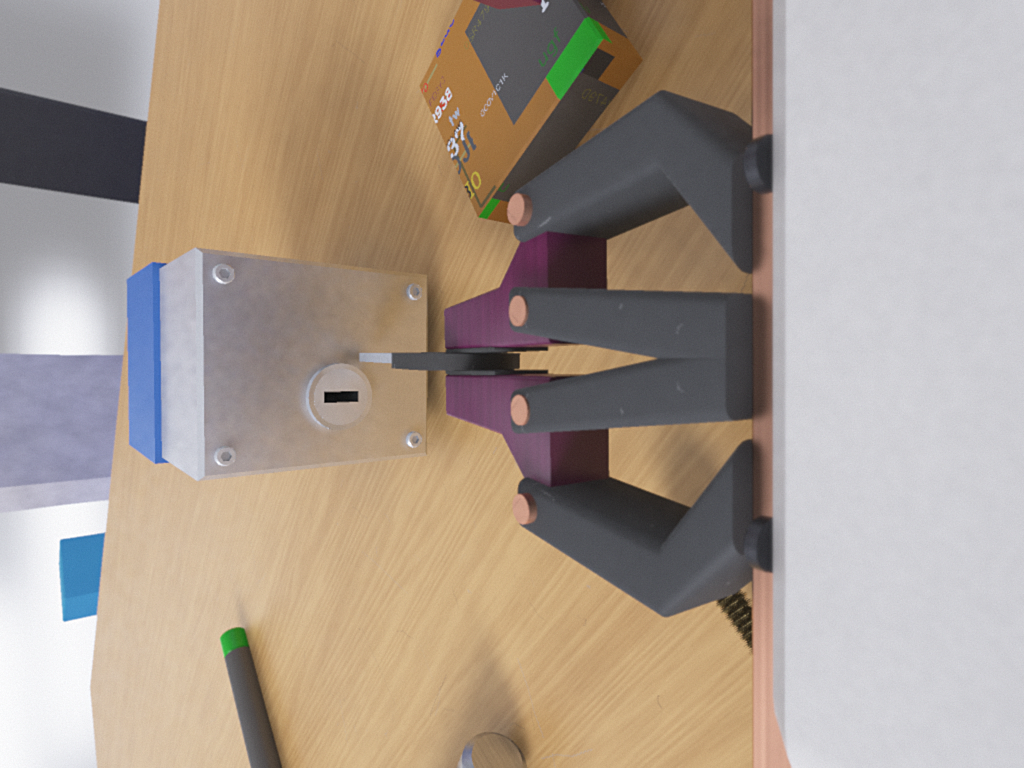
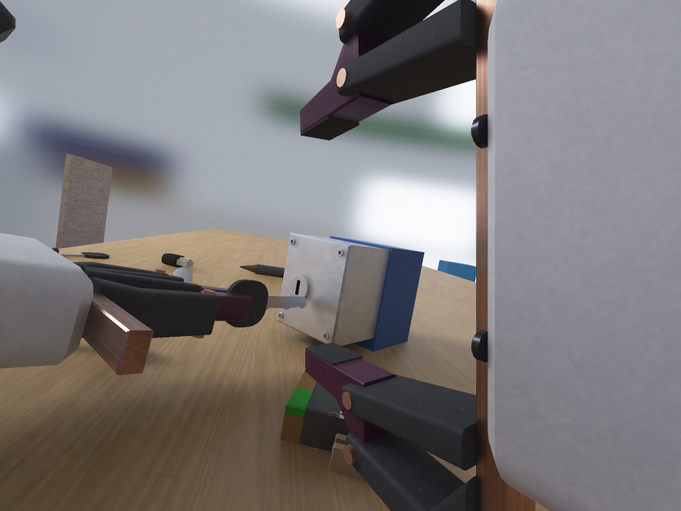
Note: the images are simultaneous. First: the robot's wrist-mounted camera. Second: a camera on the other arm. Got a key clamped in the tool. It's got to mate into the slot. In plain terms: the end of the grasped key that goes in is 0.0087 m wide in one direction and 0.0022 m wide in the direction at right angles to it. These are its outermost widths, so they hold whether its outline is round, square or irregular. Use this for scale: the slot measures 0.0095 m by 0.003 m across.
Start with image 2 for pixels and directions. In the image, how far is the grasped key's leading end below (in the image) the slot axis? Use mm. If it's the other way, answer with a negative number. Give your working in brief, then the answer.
Leading end at [305, 303], slot at [297, 287]
Gap along the axis ≈ 1.4 mm
Pushed straight in, it lands at [307, 303]
Its miss has a component of 16.2 px down in the image
Scale that way ≈ 1.59 px/mm
Offset = 16.2 / 1.59 = 10.2 mm
So: 10.2

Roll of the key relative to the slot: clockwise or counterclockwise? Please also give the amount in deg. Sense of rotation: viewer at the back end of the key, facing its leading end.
1° counterclockwise

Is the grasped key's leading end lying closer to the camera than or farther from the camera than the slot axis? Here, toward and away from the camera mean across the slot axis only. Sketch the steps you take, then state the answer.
Image 2: leading end at [305, 303], slot at [297, 287]
Image 1: leading end at [370, 356], slot at [341, 396]
Let g be the gap along the axis, d the offset away from image 2's camera, and s the offset downward in image 2
s ≈ 10.2 mm
In image 2 it looks -4.6 mm out along the axis: 0.73 g + 0.69 d - 0.02 s = -4.6
In image 1 it looks -11.5 mm across the axis (down is positive): 0.91 d - 0.42 s = -11.5
Solving: g = 1.5 mm, d = -7.9 mm
So: Closer

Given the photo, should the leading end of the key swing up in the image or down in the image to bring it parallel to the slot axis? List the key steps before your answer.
Leading end at [305, 303]
30 mm back along its center line: [266, 303]
If it were straight, that would be at [266, 306]
The difference has a component of 3.0 px up in the image
At about 1.83 px/mm, that's 3.0 / 1.83 = 1.6 mm
Its back end leans asin(1.6 / 30) = 3° that way, so its leading end points down in the image
So: Up

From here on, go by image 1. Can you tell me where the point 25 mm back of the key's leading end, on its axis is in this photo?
[414, 358]

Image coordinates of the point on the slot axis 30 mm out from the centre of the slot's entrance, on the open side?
[399, 403]

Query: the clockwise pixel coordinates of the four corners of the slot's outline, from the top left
[323, 391], [358, 390], [358, 401], [323, 403]

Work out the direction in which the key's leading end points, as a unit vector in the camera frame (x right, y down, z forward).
[-0.60, -0.05, 0.80]

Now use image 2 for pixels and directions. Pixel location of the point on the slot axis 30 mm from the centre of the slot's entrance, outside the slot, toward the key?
[259, 288]

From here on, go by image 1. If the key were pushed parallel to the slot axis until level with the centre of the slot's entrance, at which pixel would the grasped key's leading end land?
[368, 356]
